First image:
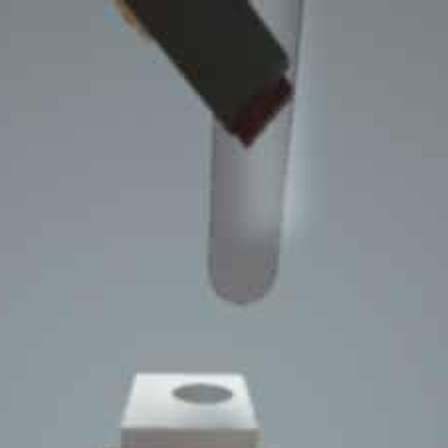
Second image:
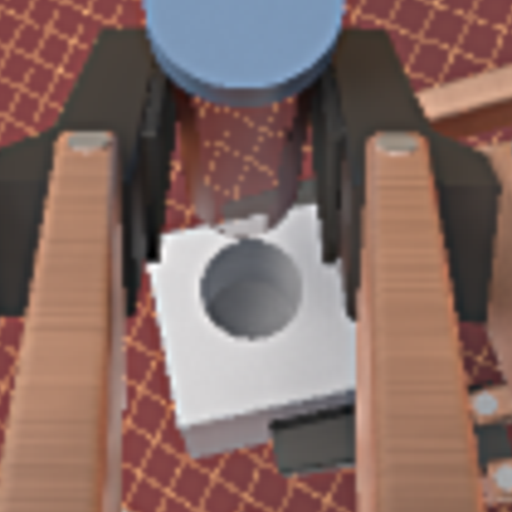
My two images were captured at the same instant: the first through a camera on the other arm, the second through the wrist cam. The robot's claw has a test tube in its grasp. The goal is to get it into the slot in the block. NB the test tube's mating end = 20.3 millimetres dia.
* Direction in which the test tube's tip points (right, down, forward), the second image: [0.00, 0.37, 0.93]
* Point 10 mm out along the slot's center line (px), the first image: (203, 363)
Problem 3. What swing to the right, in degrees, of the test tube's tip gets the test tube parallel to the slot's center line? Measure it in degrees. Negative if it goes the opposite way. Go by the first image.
0.0
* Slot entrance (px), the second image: (251, 288)
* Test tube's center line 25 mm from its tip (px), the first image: (246, 209)
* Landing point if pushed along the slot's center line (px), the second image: (241, 239)
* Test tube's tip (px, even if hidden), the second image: (242, 197)
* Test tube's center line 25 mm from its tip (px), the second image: (242, 151)
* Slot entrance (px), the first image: (202, 393)
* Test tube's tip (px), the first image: (240, 303)
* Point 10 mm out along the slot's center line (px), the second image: (251, 276)
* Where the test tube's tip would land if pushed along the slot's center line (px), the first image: (234, 393)
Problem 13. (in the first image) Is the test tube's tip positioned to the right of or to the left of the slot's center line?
Right
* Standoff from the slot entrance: 28.7 mm
